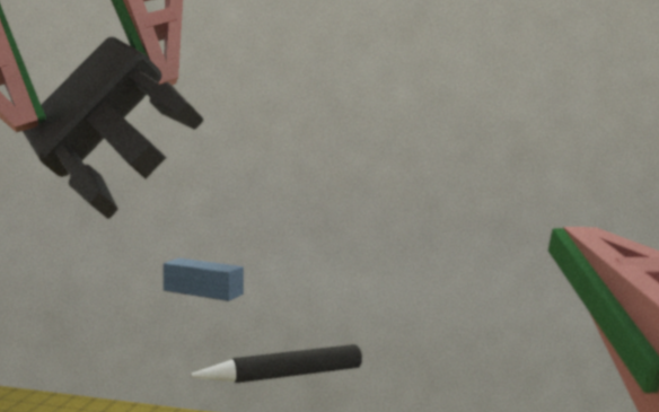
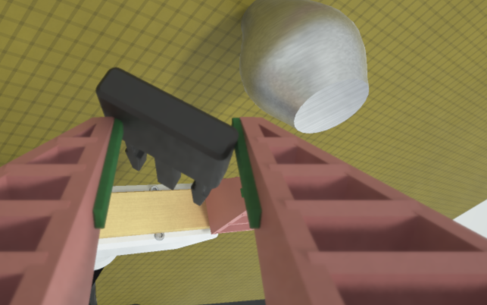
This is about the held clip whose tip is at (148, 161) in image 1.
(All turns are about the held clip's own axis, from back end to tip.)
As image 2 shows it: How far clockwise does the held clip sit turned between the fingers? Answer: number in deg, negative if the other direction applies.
30

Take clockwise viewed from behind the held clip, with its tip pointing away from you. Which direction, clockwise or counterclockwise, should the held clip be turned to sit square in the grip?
counterclockwise

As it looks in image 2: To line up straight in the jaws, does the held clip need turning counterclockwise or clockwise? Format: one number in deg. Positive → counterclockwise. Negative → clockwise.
30
